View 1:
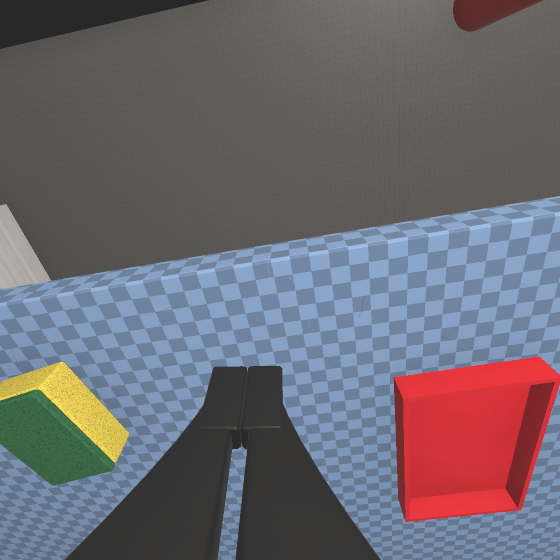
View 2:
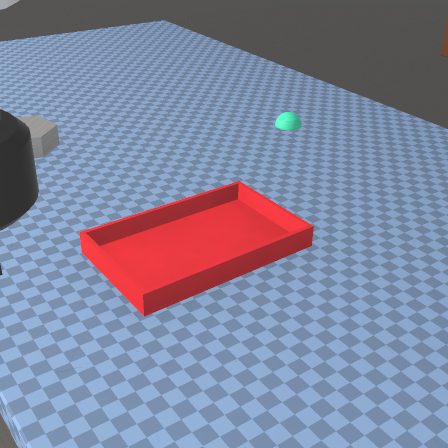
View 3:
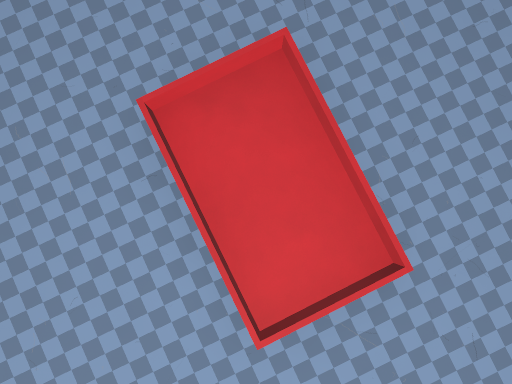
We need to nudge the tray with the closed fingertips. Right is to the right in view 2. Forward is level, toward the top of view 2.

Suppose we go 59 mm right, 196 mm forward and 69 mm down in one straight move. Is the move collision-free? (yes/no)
yes
